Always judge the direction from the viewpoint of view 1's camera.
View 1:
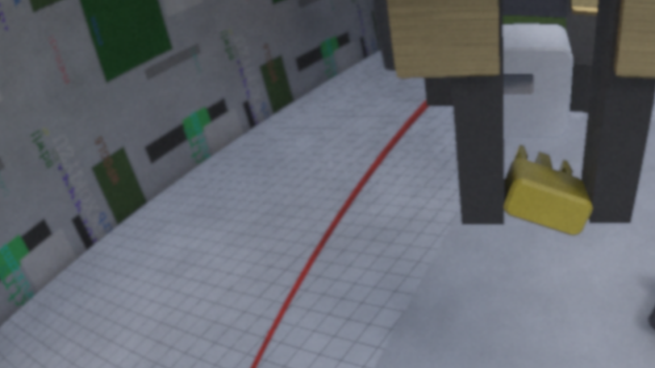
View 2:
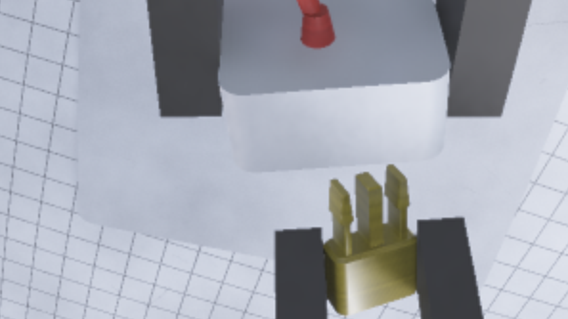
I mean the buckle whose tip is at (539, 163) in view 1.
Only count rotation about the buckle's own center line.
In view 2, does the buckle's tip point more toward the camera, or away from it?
toward

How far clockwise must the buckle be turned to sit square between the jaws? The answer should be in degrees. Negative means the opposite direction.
-20
